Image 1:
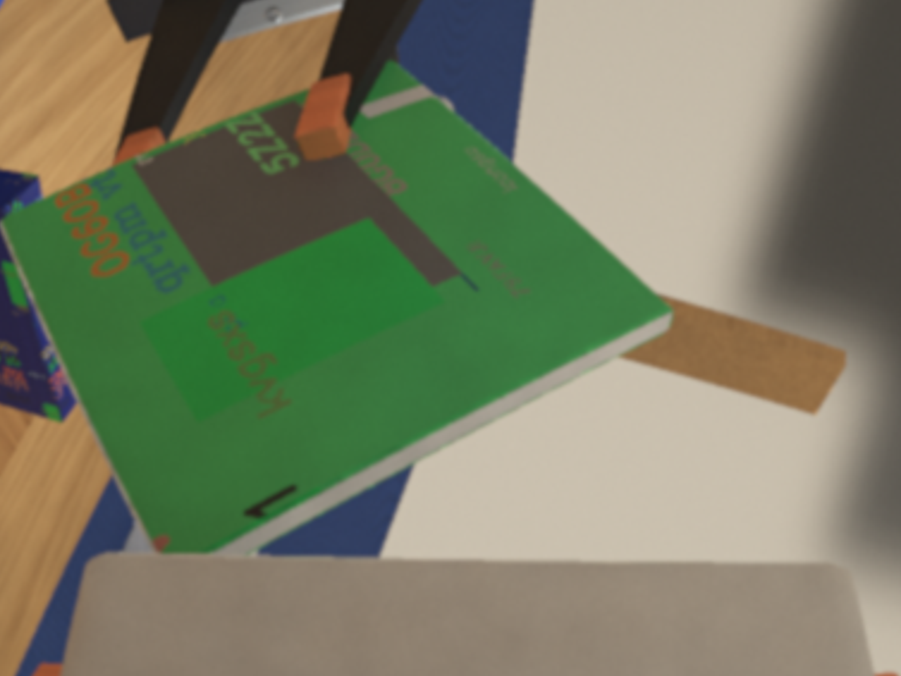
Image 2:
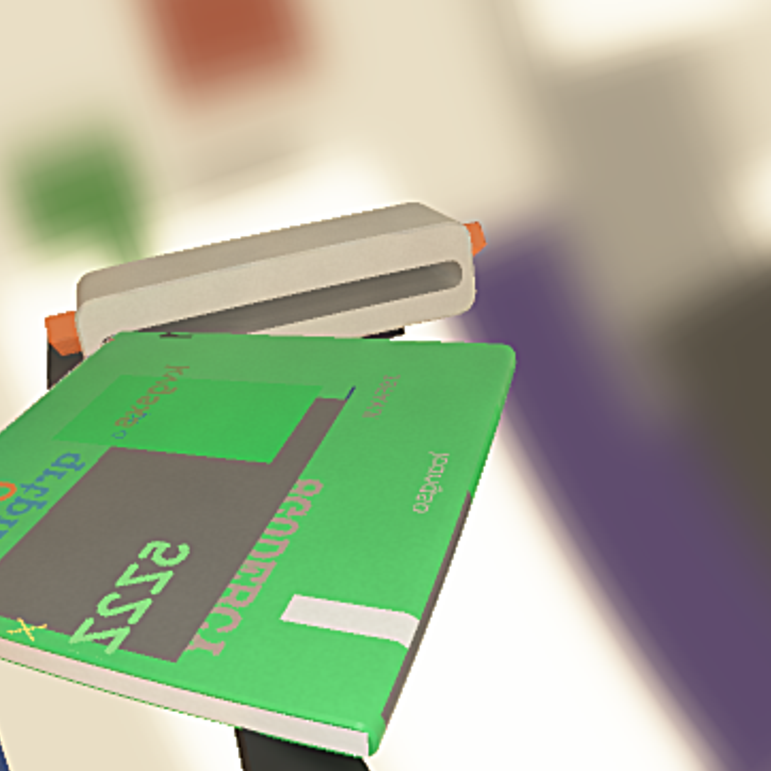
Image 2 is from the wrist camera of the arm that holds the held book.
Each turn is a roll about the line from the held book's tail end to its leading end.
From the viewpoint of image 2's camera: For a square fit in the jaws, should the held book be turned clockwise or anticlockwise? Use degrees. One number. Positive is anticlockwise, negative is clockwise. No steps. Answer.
-18
